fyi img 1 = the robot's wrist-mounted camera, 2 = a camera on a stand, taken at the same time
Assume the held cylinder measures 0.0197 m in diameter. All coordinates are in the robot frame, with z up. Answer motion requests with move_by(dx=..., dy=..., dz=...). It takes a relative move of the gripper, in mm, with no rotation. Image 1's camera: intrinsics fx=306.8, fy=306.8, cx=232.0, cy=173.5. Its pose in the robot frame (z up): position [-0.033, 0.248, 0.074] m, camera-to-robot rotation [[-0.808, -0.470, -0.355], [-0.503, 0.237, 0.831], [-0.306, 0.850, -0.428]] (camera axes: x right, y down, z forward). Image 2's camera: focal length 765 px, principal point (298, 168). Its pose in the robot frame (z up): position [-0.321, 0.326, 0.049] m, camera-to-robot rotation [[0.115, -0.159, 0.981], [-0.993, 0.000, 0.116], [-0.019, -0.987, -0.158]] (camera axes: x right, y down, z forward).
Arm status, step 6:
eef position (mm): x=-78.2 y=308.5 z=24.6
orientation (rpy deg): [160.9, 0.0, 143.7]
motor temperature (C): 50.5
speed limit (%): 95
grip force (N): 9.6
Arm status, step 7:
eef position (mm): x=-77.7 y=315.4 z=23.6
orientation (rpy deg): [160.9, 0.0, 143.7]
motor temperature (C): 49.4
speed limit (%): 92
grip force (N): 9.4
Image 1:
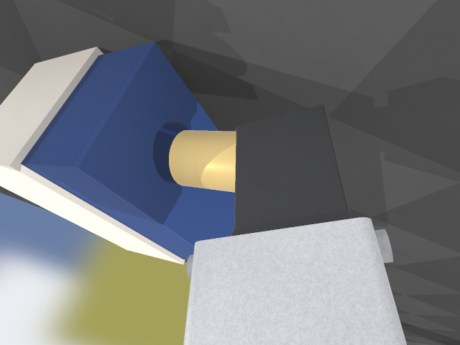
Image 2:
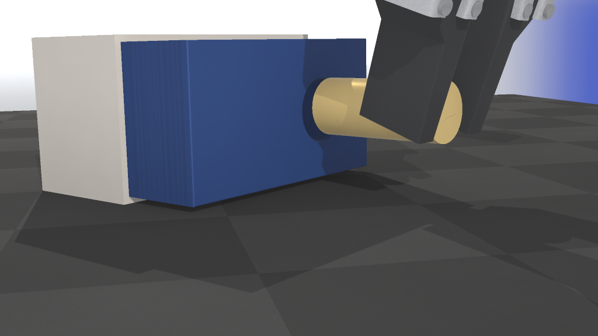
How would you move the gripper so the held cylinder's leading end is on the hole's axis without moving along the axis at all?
move_by(dx=1.0, dy=-0.6, dz=-1.6)

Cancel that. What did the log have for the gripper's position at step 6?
x=-78.2 y=308.5 z=24.6

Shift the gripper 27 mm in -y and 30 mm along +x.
move_by(dx=30.0, dy=-27.0, dz=0.0)
